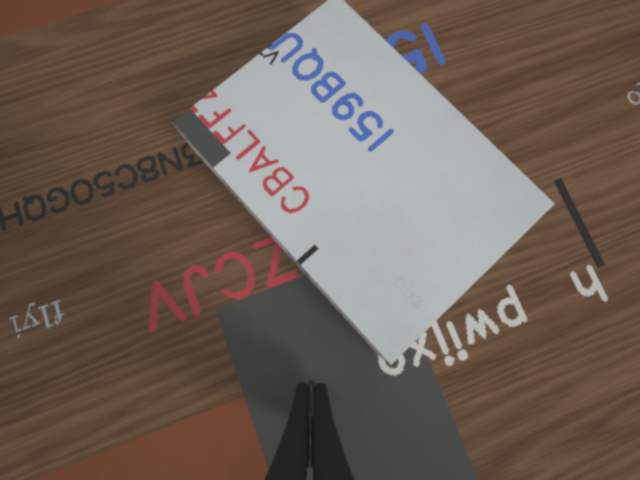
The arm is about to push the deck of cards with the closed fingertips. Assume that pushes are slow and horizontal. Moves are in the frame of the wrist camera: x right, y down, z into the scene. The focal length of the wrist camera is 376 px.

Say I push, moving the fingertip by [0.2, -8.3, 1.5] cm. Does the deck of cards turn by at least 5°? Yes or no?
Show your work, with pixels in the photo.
The push goes from [311, 403] to [318, 151].
In the photo, it goes mostly up.
The center of mass is at [357, 173]. Projected to the push's height, it's at [356, 178].
The push's line passes left of the center of mass.
Pushing up, left of the center of mass, turns it clockwise.
Answer: Yes
